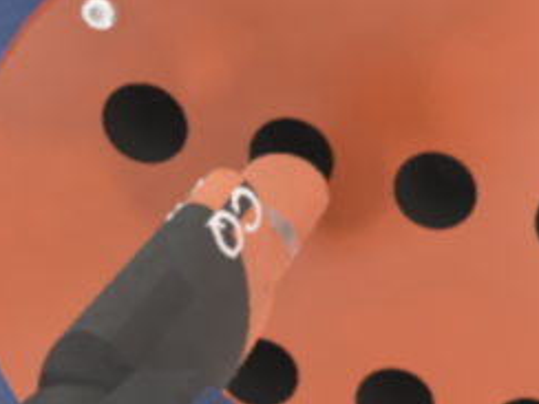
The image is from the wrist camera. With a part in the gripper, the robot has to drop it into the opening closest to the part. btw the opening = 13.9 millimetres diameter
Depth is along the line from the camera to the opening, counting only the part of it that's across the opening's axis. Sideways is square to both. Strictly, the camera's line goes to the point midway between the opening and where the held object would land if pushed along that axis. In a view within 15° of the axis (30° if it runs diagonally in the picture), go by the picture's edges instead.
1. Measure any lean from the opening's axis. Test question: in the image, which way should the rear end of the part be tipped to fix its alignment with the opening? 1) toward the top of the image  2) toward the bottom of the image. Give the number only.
1
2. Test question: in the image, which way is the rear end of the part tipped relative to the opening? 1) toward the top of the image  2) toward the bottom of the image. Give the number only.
2
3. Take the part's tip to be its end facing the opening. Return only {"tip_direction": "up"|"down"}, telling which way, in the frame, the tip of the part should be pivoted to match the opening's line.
{"tip_direction": "down"}
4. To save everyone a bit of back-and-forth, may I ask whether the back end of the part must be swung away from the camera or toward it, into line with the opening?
Toward
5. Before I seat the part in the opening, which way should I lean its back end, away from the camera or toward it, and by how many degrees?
Toward the camera, by 9 degrees.
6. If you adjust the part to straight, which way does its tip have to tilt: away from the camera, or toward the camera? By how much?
Away from the camera, 9 degrees
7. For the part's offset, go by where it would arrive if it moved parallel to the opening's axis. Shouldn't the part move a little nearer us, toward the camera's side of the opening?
Yes
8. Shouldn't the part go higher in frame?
Yes
